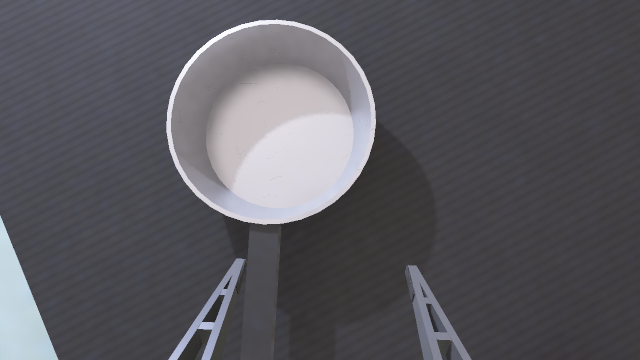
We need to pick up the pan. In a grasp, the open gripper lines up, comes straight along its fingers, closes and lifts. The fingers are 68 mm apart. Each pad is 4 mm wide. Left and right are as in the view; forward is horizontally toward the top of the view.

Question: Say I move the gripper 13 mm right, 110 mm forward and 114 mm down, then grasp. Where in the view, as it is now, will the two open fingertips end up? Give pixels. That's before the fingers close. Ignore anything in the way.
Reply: (300, 104) and (384, 106)

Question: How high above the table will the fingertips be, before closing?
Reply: 38 mm

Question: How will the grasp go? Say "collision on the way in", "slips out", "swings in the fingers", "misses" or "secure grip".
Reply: swings in the fingers

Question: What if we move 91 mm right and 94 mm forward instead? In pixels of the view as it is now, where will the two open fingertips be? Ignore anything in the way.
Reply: (449, 52) and (601, 55)

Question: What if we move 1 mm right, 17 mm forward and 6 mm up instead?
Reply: (246, 222) and (410, 228)

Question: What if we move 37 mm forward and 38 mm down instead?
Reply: (264, 184) and (387, 188)
